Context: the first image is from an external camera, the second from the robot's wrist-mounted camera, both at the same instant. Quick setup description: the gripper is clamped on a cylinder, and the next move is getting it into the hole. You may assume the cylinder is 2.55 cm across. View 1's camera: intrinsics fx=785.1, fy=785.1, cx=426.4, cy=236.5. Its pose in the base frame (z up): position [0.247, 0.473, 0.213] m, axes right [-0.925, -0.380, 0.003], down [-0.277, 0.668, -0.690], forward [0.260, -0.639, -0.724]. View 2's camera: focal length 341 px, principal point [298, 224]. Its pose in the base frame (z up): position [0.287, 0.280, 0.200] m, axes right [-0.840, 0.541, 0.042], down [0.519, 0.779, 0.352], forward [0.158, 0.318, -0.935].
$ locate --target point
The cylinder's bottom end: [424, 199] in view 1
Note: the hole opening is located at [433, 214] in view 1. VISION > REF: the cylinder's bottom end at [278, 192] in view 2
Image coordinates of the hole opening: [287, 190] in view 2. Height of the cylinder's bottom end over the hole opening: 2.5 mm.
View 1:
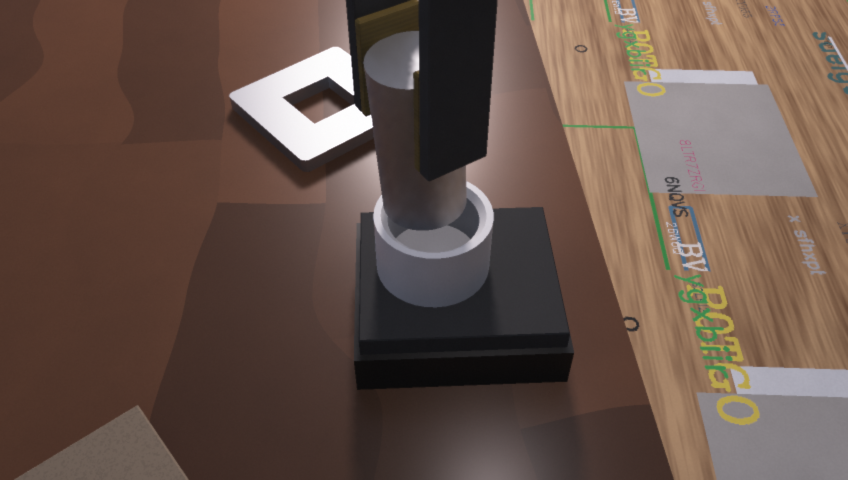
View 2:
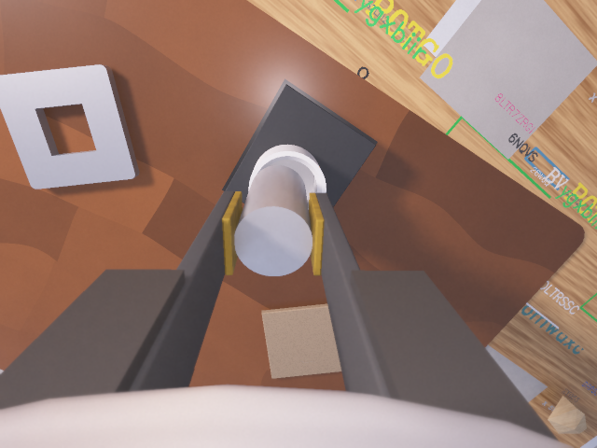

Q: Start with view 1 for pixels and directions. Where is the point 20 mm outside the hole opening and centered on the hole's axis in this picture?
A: [434, 164]
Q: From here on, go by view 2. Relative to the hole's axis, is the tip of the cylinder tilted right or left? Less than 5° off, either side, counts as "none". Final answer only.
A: none
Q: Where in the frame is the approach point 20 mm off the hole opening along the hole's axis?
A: [288, 202]
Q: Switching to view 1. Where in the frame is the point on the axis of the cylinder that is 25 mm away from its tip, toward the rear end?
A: [419, 136]
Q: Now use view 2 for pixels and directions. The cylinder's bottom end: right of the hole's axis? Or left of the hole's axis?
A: Left
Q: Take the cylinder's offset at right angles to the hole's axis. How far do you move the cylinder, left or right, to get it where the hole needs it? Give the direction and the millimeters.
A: 4.4 mm right
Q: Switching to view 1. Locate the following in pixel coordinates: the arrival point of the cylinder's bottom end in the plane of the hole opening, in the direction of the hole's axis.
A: [424, 205]
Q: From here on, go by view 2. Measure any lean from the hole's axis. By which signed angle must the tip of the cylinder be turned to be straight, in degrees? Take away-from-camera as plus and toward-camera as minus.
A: +3°
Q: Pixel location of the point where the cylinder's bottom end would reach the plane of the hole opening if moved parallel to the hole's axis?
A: [278, 190]
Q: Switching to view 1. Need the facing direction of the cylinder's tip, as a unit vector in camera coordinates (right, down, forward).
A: [0.06, 0.67, 0.74]
